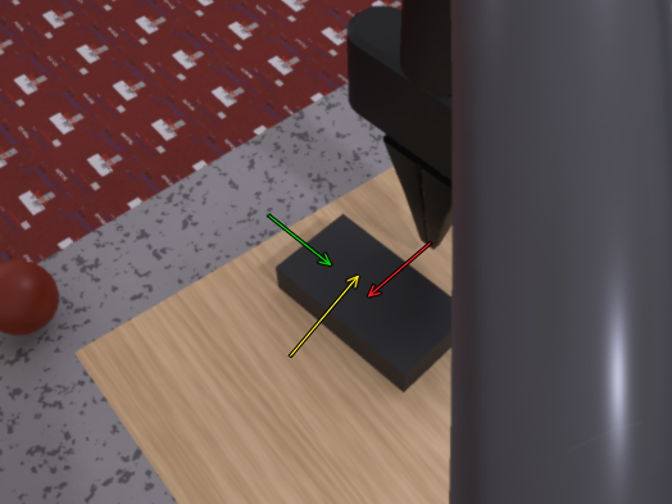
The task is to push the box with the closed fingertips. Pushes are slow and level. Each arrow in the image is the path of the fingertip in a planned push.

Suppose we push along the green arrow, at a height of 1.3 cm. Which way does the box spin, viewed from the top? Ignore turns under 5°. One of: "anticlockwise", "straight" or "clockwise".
straight
